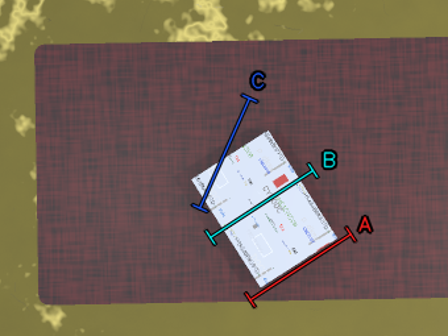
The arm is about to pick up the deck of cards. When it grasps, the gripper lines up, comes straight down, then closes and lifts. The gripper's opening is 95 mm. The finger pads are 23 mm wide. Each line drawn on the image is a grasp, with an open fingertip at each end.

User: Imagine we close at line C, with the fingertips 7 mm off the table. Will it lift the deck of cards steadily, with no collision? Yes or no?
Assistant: No
